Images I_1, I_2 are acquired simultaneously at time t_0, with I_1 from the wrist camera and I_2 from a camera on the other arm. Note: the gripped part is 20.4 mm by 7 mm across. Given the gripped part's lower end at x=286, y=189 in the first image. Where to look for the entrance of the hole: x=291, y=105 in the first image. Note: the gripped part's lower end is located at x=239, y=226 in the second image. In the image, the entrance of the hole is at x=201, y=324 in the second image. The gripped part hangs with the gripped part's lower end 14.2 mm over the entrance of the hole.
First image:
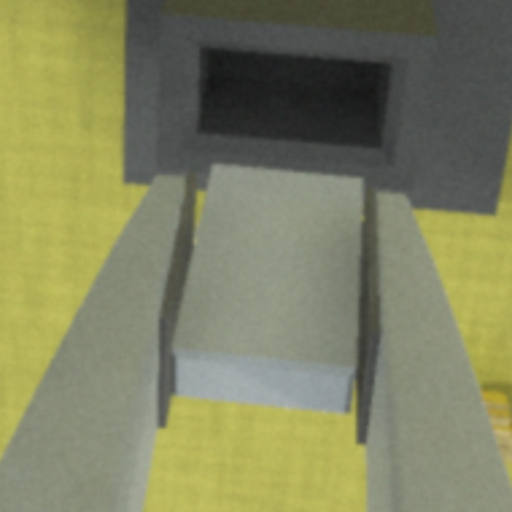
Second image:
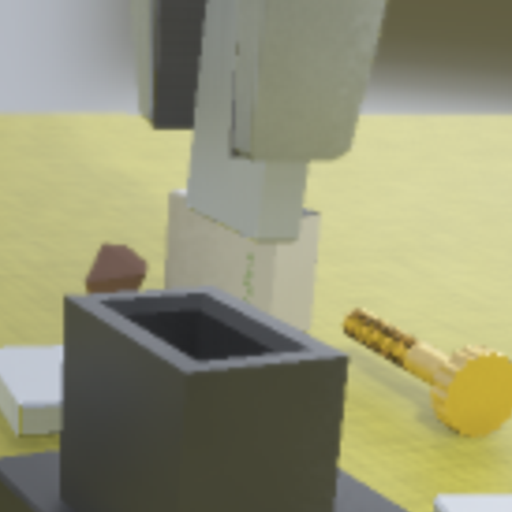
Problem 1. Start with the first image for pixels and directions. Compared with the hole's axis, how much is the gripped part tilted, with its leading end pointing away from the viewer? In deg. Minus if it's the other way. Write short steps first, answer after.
Leading end at x=286, y=189
30 mm back along its center line: x=267, y=336
If it were straight, that would be at x=276, y=329
The difference has a component of 7.9 px away from the viewer
At about 6.8 px/mm, that's 7.9 / 6.8 = 1.2 mm
Its rear end leans asin(1.2 / 30) = 2° that way, so its leading end points toward the viewer
So: -2
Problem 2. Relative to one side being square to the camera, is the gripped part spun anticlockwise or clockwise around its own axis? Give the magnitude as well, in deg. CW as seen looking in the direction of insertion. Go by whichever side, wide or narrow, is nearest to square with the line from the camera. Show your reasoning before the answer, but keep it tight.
Across its leading end, its midline runs from x=217, y=182 to x=355, y=196
Square to the camera, that would run from x=218, y=180 to x=354, y=198
So it's rolled about 2° anticlockwise
So: 2° anticlockwise
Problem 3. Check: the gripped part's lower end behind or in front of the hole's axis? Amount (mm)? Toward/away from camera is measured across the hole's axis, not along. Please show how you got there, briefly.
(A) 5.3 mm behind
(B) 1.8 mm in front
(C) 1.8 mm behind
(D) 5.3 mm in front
The first image: leading end at x=286, y=189, hole at x=291, y=105
The second image: leading end at x=239, y=226, hole at x=201, y=324
Let g be the gap along the axis, d the offset away from the first image's camera, and s the offset to the right in the first image
s ≈ 0.1 mm
In the first image it looks 11.5 mm out along the axis: 0.48 g + 0.88 d = 11.5
In the second image it looks 14.4 mm out along the axis: 0.96 g + 0.14 d + 0.24 s = 14.4
Solving: g = 14.2 mm, d = 5.3 mm
So: A
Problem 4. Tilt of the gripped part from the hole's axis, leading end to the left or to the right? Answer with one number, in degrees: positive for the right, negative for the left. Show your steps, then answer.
Leading end at x=286, y=189
30 mm back along its center line: x=267, y=336
If it were straight, that would be at x=276, y=329
The difference has a component of 8.3 px to the left
At about 8.63 px/mm, that's 8.3 / 8.63 = 1.0 mm
Its rear end leans asin(1.0 / 30) = 2° that way, so its leading end points to the right
So: 2
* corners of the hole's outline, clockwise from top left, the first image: x=198, y=53, x=393, y=69, x=381, y=155, x=194, y=139
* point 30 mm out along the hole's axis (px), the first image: x=283, y=221
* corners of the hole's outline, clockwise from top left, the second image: x=114, y=303, x=199, y=296, x=293, y=347, x=203, y=356
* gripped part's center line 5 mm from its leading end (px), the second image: x=243, y=192
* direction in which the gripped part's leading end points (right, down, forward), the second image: [-0.14, 0.93, 0.35]
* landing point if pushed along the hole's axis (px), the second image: x=233, y=321
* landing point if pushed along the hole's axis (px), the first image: x=289, y=137
